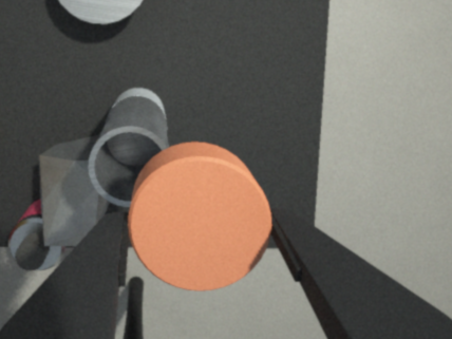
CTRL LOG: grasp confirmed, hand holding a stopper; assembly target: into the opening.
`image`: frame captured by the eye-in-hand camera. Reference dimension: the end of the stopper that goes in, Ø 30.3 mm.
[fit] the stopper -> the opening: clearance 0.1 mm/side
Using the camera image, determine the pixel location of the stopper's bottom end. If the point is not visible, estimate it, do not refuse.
[188, 170]
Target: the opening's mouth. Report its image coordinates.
[130, 167]
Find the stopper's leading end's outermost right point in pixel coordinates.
[215, 168]
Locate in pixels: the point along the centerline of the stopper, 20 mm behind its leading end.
[192, 190]
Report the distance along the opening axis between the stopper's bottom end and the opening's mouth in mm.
0.6 mm
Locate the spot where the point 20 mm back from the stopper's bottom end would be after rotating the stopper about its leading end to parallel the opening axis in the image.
[194, 190]
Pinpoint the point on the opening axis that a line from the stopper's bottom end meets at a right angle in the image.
[130, 167]
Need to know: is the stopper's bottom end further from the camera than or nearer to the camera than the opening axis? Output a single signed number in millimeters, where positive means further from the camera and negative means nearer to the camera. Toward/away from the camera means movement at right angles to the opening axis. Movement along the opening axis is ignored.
3.4
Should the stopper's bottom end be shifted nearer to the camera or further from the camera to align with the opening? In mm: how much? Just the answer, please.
3.4 mm nearer
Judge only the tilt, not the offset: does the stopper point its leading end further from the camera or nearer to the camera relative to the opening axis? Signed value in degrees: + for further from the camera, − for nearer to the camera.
0
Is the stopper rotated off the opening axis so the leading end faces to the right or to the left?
Right
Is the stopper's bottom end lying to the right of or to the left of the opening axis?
Right
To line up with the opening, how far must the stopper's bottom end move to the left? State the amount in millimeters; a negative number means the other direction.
24.3
